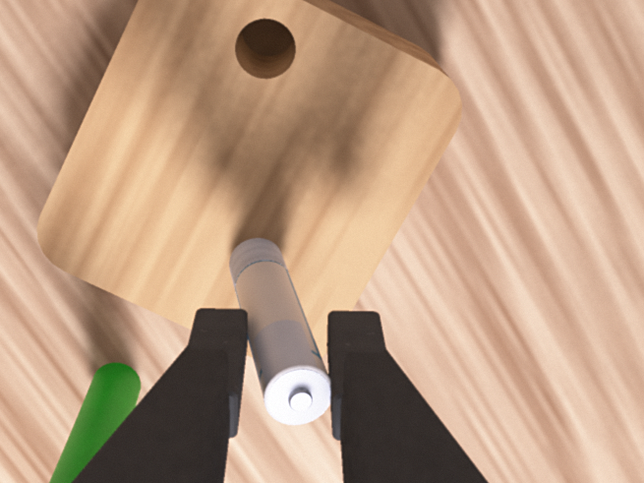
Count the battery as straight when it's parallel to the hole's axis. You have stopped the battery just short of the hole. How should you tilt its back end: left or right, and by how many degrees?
Left, 11°
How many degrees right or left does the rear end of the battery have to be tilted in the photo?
11° left.
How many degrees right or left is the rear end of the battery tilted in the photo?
11° right.
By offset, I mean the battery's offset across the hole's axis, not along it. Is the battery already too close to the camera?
No
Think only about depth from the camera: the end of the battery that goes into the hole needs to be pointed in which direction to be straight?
Away from the camera
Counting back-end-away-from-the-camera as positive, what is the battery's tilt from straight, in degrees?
3 degrees
